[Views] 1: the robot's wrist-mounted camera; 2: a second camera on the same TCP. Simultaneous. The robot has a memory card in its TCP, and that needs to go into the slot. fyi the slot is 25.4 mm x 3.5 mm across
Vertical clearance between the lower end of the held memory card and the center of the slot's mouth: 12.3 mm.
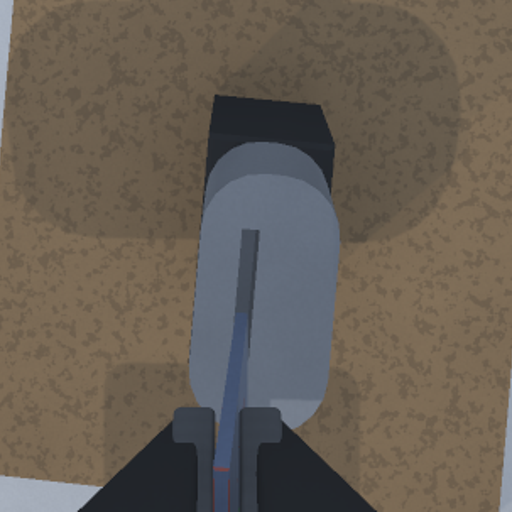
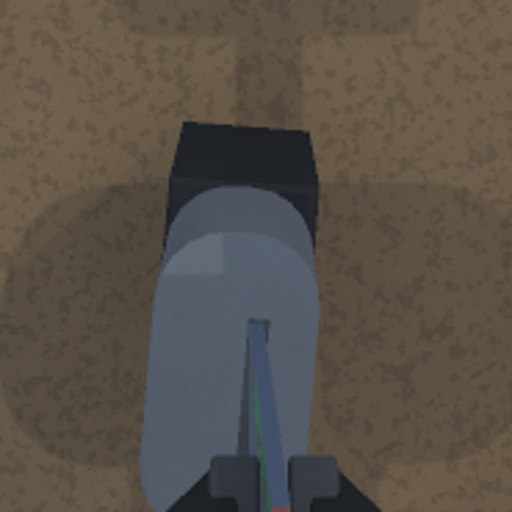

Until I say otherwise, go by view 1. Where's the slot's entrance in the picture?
[245, 294]
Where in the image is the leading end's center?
[241, 380]
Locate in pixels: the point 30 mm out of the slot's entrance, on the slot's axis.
[245, 417]
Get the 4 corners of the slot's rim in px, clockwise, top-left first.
[242, 228], [259, 230], [248, 360], [230, 358]
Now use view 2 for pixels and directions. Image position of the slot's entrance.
[252, 396]
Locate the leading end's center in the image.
[256, 403]
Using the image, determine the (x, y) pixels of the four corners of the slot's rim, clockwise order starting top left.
[248, 318], [269, 319], [256, 473], [235, 472]
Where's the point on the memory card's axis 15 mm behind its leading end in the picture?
[266, 488]
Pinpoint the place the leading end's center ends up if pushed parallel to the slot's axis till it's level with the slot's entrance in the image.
[256, 349]
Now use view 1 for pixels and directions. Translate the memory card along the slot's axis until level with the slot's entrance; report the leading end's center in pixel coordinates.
[242, 334]
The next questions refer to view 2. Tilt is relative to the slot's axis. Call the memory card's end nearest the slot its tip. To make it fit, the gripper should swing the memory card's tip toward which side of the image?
Right
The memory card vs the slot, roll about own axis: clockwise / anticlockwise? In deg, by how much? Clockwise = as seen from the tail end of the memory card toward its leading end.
anticlockwise, 5°
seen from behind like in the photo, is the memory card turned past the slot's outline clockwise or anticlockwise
anticlockwise
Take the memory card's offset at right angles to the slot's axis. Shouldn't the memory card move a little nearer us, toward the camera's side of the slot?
No
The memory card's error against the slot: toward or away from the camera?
Toward
